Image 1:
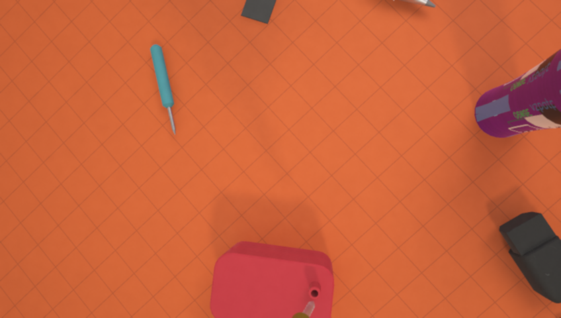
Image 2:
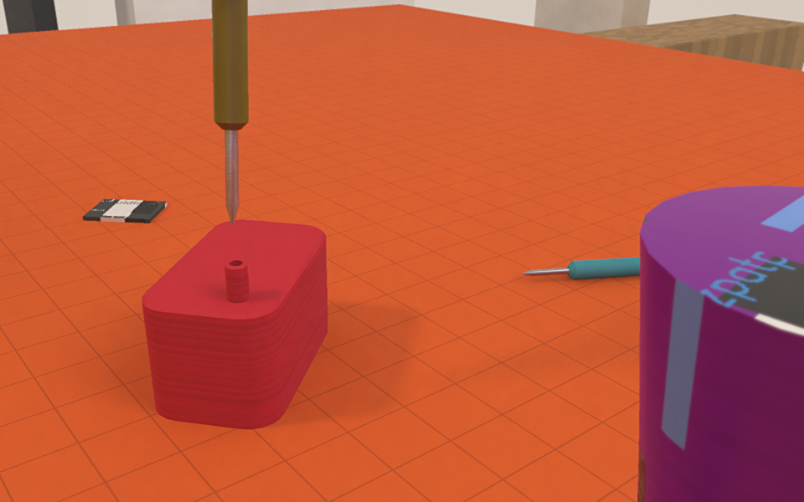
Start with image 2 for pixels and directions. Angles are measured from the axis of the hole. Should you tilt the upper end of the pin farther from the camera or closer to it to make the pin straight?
closer
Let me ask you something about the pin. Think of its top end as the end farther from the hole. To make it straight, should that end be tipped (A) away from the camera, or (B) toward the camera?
B
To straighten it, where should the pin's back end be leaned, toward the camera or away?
It should be leaned toward the camera.
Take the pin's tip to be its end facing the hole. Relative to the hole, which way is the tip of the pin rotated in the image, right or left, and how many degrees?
Left, 3 degrees
